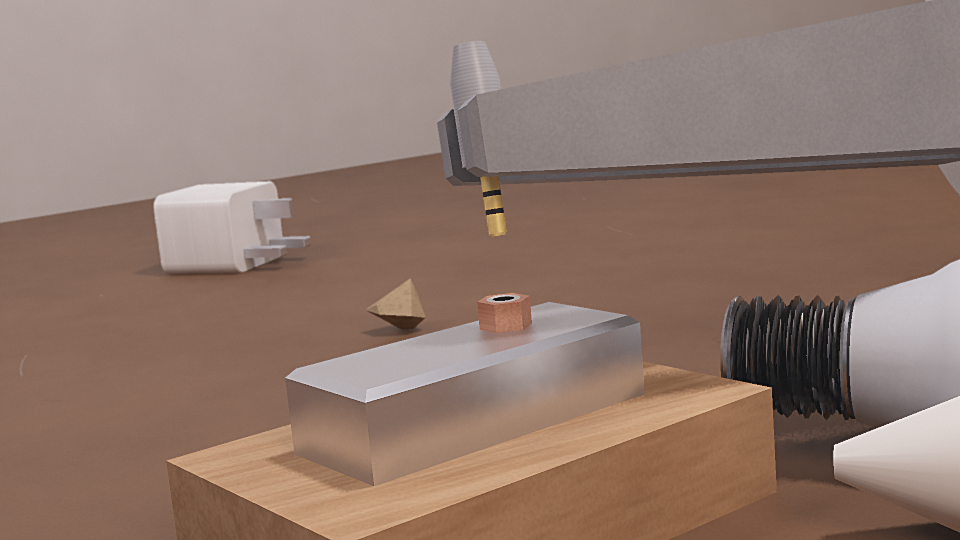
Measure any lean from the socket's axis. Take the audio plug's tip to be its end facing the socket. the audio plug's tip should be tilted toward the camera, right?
no
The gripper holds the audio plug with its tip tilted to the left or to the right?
The tip is tilted to the right.
